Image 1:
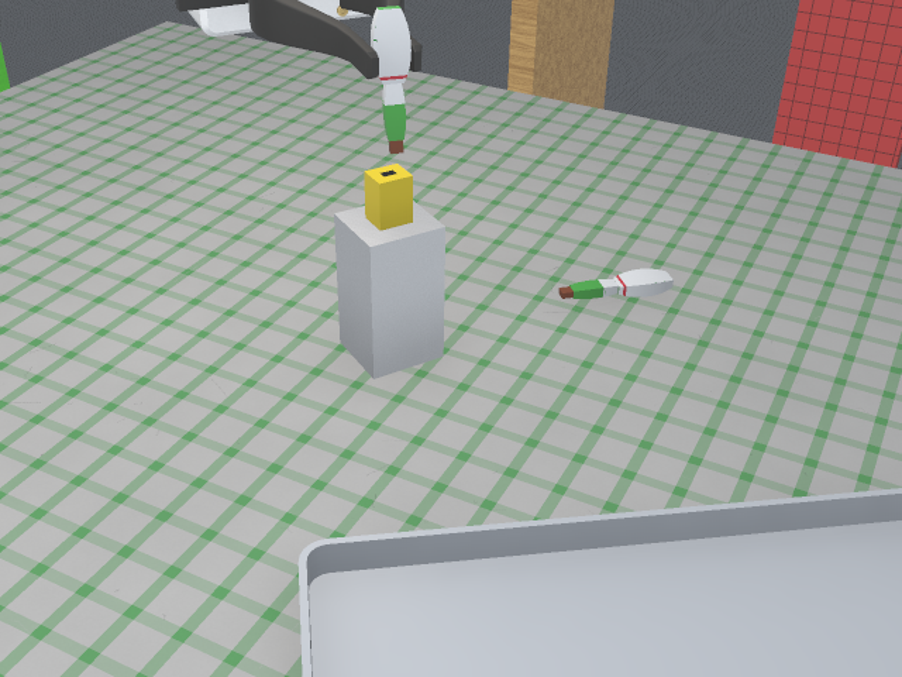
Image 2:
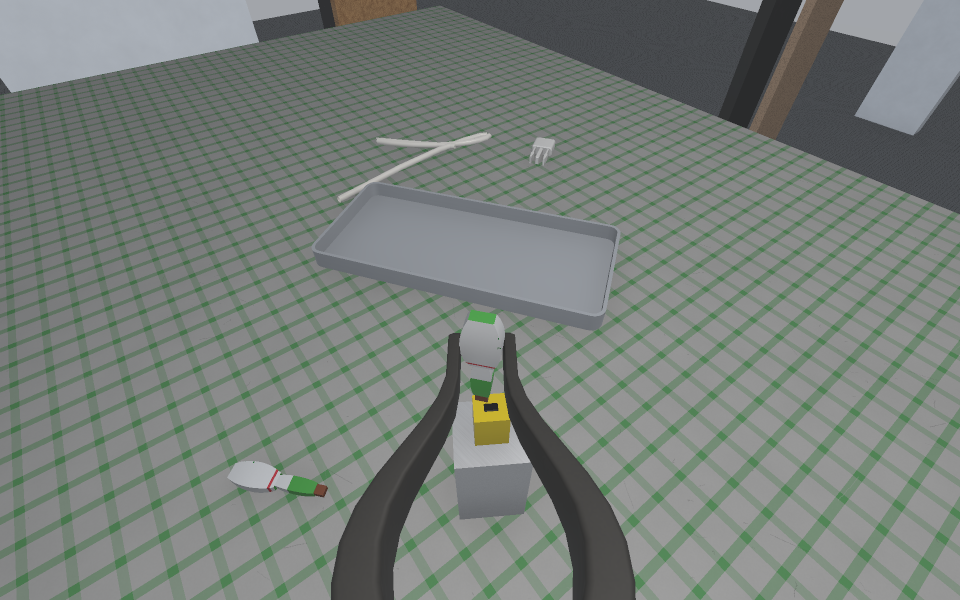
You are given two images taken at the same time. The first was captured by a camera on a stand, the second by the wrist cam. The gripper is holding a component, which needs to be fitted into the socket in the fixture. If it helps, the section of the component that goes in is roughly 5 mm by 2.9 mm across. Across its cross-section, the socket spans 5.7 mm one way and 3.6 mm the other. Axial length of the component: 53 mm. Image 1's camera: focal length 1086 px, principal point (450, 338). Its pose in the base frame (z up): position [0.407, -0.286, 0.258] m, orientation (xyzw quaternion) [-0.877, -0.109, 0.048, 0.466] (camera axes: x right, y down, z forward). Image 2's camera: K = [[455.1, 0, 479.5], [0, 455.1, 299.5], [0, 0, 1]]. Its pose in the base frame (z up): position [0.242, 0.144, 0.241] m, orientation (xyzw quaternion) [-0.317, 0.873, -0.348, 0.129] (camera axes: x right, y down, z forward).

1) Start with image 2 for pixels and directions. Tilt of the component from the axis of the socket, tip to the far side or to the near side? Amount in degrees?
Far side, 5.4°
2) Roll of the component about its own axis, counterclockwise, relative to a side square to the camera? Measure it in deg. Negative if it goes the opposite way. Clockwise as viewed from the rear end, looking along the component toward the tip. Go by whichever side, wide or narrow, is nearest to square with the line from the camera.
-12.3
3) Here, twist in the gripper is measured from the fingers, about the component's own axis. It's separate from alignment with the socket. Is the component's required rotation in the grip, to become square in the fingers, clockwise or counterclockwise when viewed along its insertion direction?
Counterclockwise
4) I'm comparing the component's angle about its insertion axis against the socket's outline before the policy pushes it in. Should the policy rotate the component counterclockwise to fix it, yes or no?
Yes.
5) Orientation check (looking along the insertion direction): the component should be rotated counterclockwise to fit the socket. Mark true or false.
True
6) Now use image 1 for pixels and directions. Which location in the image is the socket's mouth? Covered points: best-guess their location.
(388, 173)
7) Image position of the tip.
(396, 152)
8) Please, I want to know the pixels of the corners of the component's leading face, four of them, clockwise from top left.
(389, 151), (402, 150), (403, 152), (390, 154)
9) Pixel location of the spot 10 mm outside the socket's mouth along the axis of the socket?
(388, 148)
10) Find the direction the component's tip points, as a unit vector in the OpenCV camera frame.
[0.03, 0.87, 0.49]
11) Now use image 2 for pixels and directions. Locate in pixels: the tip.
(482, 397)
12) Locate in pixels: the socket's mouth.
(491, 407)
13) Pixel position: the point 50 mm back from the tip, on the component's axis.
(482, 322)
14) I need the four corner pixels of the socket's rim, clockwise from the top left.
(483, 403), (497, 402), (498, 410), (484, 411)
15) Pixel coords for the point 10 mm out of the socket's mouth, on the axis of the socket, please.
(491, 393)
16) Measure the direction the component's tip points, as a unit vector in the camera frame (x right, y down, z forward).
[0.00, 0.62, 0.79]
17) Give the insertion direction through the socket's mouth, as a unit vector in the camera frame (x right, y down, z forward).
[0.00, 0.69, 0.72]
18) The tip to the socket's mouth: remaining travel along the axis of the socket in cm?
0.77 cm
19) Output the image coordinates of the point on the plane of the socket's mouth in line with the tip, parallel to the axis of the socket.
(482, 408)
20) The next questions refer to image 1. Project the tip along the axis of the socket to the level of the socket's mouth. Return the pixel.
(396, 171)
